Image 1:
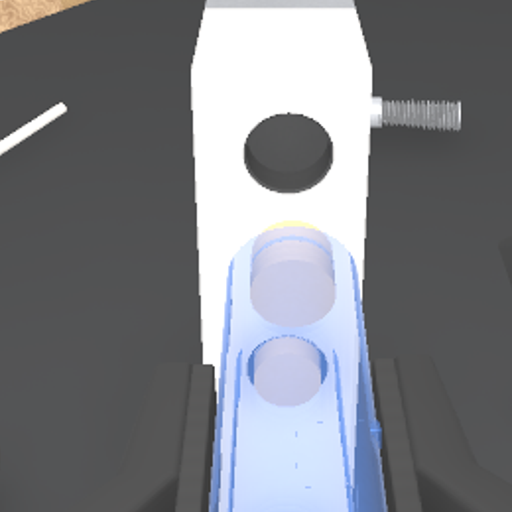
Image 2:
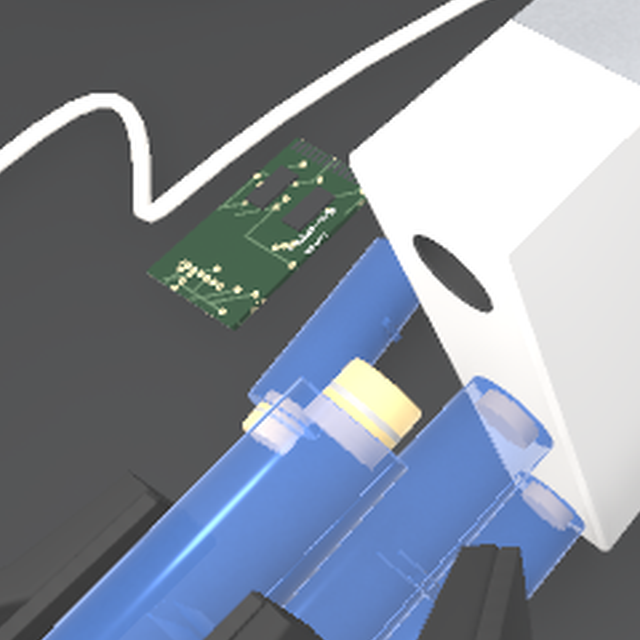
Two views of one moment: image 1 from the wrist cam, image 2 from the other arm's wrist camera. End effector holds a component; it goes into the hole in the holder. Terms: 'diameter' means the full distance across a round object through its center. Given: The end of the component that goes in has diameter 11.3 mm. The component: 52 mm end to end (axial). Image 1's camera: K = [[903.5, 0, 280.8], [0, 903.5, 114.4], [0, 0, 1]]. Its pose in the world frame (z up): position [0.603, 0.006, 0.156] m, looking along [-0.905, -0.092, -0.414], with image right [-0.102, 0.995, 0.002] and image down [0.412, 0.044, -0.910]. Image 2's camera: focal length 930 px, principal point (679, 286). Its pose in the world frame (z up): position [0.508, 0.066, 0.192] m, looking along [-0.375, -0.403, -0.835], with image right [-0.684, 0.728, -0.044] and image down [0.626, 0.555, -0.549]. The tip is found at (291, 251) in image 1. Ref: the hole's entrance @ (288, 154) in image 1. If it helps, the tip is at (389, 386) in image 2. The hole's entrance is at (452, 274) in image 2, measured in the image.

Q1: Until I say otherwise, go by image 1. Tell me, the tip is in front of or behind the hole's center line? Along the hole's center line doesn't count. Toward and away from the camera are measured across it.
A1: Behind
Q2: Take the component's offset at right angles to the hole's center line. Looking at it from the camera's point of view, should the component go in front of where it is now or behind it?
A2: front
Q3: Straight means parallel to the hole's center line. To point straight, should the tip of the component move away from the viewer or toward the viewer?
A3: away
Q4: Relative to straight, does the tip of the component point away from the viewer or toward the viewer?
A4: toward
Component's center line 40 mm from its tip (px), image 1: (297, 493)
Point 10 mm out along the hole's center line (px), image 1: (289, 186)
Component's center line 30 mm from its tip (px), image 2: (209, 578)
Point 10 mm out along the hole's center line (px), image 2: (396, 329)
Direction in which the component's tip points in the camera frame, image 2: [0.60, -0.72, 0.35]
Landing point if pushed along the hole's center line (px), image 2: (468, 307)
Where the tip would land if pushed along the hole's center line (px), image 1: (290, 199)
